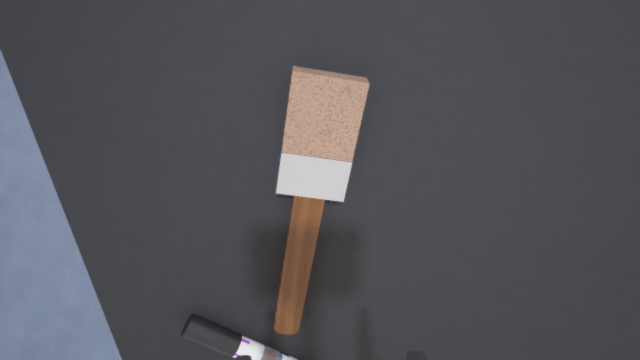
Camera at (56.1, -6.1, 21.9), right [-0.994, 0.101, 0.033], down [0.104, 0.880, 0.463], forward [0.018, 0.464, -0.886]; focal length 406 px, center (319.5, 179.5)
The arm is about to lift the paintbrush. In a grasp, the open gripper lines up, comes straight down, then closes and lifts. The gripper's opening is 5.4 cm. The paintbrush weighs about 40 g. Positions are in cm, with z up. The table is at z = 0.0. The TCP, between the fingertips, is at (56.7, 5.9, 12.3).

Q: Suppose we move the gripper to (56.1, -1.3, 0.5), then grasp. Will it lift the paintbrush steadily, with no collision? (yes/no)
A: no

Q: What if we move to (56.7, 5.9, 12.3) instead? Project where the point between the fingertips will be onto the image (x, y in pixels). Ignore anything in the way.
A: (329, 357)

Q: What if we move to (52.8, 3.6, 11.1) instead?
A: (433, 271)

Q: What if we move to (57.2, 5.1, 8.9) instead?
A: (309, 275)
